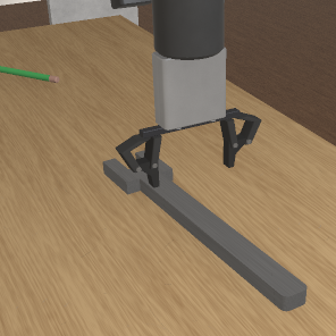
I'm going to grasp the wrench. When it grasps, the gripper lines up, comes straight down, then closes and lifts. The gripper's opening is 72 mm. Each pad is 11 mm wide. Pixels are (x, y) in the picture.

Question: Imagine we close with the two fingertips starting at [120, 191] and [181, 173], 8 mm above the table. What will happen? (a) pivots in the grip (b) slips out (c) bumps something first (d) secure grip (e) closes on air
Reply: a
